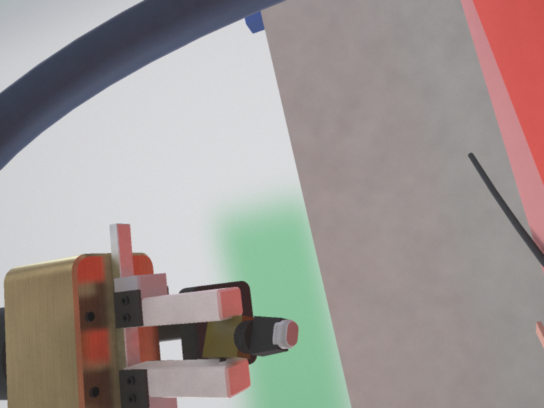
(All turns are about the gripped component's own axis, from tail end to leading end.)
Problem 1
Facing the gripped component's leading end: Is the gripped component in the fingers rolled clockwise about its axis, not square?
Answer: Yes

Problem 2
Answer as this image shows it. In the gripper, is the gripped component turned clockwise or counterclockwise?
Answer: Clockwise

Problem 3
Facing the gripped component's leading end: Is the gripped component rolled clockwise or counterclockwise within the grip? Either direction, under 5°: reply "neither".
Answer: Clockwise
